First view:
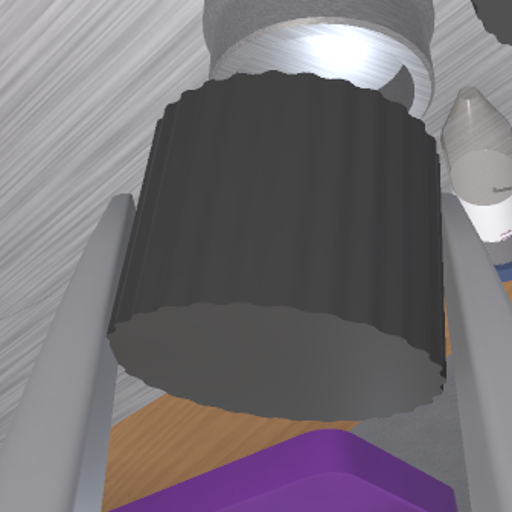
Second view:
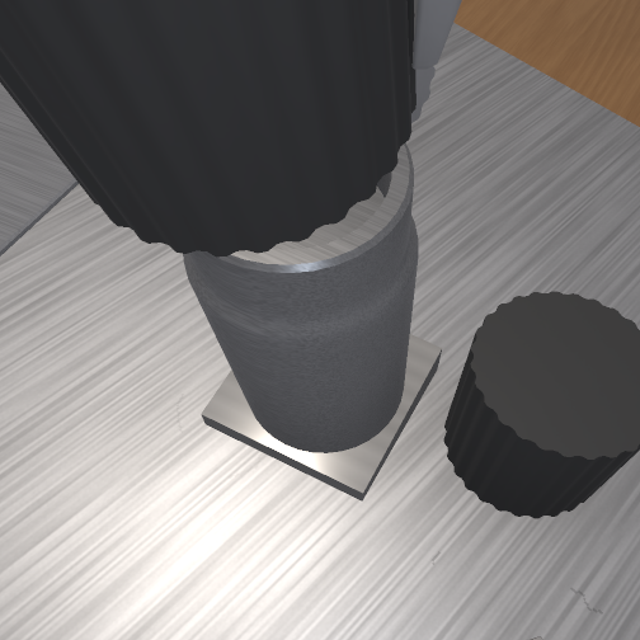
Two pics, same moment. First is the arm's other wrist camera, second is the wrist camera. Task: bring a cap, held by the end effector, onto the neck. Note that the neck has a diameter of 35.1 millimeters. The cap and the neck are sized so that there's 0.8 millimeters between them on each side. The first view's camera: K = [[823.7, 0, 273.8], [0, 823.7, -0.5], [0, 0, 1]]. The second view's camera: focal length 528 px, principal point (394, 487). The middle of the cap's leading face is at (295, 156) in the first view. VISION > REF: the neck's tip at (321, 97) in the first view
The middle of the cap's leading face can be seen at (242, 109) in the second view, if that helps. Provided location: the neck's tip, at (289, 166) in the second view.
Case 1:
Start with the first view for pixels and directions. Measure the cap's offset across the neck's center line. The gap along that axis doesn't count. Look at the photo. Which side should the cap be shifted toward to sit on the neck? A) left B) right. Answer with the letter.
B
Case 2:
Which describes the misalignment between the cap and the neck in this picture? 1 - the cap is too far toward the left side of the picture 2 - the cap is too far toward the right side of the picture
1
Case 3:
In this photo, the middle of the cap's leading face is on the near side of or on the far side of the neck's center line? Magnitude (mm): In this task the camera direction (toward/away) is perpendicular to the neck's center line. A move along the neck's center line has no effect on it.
far side, 1.8 mm
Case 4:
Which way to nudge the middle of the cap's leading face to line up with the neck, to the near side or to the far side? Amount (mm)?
near side, 1.8 mm
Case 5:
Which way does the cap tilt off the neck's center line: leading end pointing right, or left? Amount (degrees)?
right, 6°
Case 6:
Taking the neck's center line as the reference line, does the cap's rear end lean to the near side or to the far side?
far side
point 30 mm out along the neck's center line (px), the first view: (329, 283)
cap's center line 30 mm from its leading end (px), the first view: (273, 366)
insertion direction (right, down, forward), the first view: [0.00, -0.71, 0.70]
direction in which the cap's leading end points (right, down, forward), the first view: [0.11, -0.74, 0.66]
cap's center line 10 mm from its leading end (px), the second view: (209, 16)
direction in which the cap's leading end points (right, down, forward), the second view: [0.06, 0.26, 0.96]
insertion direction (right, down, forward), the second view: [-0.04, 0.32, 0.95]
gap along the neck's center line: 9.4 mm
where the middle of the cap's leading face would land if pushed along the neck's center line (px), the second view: (258, 176)
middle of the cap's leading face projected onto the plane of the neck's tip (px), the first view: (294, 105)
